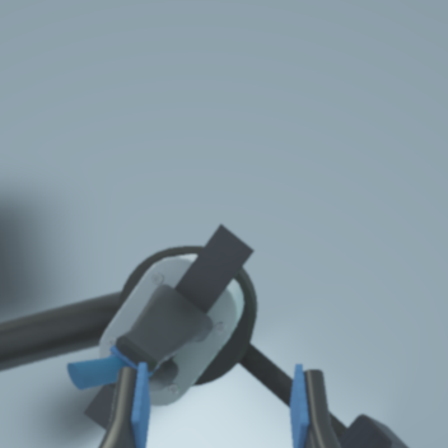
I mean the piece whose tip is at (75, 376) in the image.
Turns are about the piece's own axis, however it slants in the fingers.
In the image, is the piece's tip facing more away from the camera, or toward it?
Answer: toward
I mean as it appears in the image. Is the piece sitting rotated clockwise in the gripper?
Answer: yes
